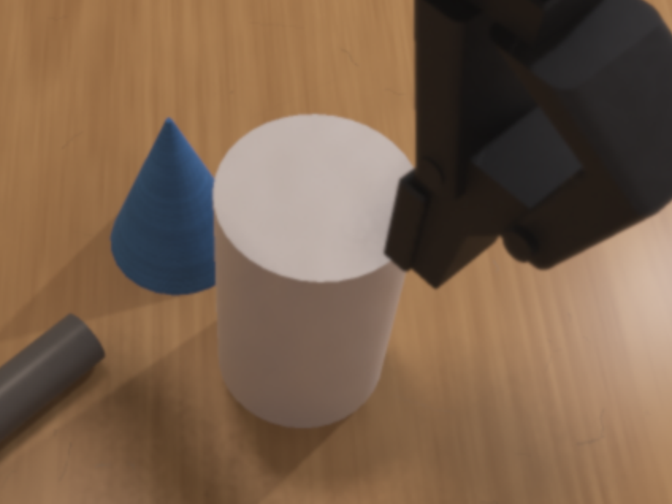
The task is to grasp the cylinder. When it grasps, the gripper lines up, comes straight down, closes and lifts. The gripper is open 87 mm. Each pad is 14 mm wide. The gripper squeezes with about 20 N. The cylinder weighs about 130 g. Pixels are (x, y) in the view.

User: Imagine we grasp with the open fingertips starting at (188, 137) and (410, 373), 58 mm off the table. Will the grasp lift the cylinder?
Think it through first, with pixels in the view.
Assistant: Way in: clear.
The fingers overlap it by 18 mm from their tips.
Width at the pads: 47 mm
Once gripped, the pads press on it head-on.
Weight: about 130 g
Center of mass: (308, 282), 6 mm horizontally from the middle of where it's gripped
The pads can hold that.
Answer: Yes
